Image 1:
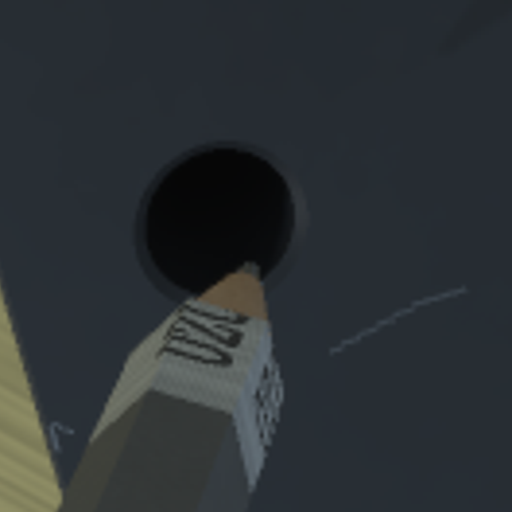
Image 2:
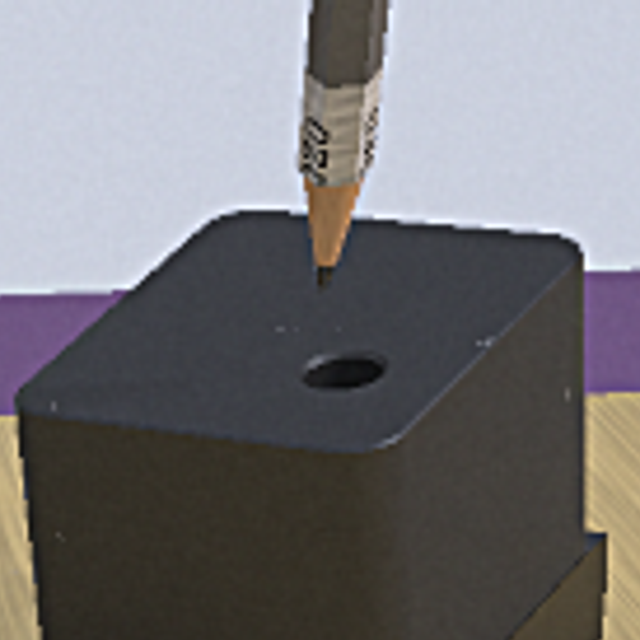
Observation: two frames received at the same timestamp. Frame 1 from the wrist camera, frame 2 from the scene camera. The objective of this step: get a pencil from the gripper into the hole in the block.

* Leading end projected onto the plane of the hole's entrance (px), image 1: [236, 201]
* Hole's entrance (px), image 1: [220, 227]
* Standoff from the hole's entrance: 1.26 cm
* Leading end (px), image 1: [250, 270]
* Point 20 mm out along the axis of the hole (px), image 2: [335, 234]
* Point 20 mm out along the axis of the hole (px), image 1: [242, 341]
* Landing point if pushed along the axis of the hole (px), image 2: [328, 373]
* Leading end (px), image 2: [323, 289]
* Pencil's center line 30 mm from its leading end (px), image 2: [341, 95]
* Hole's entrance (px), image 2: [343, 369]

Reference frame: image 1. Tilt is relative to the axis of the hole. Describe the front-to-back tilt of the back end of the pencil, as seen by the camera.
Leaning toward the camera

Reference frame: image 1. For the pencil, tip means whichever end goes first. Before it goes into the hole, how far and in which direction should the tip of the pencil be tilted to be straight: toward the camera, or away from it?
6° toward the camera
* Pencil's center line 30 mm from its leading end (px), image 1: [180, 442]

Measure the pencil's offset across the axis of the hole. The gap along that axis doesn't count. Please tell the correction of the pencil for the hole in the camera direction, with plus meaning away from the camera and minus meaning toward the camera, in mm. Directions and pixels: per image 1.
+1.5 mm

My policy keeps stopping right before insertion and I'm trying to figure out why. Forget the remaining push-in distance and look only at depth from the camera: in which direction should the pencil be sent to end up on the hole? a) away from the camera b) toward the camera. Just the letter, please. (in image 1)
a

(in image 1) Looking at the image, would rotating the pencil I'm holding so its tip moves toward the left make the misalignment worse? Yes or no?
No

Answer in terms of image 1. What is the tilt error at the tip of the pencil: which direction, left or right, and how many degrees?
Right, 11°
